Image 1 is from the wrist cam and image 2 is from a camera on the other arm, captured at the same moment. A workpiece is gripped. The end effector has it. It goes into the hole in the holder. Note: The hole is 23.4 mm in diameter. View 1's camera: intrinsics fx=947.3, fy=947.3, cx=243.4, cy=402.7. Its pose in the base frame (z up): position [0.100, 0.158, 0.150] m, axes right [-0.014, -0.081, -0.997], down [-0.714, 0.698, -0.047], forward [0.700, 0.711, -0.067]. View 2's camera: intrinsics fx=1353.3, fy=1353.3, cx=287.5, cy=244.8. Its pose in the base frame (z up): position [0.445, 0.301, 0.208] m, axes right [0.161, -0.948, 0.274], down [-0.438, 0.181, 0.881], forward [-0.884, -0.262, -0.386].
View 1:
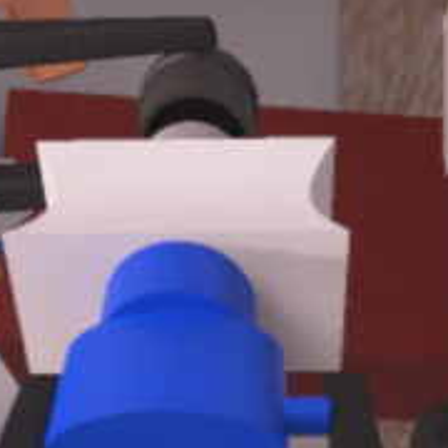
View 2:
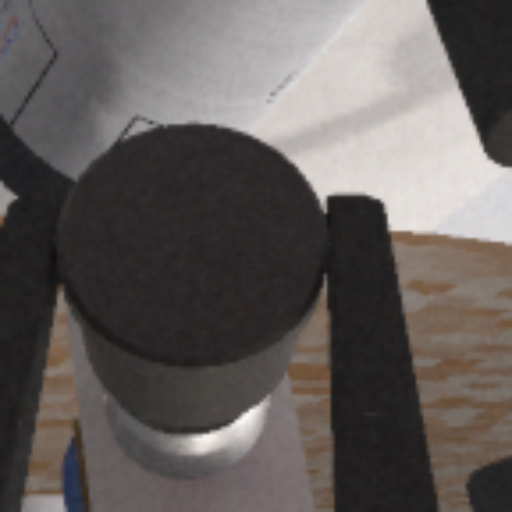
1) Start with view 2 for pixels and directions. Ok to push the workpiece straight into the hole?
Yes. It's lined up and straight, so guide it straight in.
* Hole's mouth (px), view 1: (195, 146)
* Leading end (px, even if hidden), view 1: (193, 169)
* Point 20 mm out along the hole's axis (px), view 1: (191, 189)
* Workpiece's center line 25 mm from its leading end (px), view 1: (187, 228)
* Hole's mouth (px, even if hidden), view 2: (191, 324)
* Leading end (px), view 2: (187, 356)
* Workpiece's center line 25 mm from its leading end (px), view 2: (185, 419)
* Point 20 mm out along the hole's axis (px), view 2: (189, 382)
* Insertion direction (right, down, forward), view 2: [0.08, -0.44, -0.89]
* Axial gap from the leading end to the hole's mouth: 10.2 mm
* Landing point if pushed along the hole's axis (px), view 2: (188, 325)
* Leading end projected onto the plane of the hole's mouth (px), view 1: (195, 148)
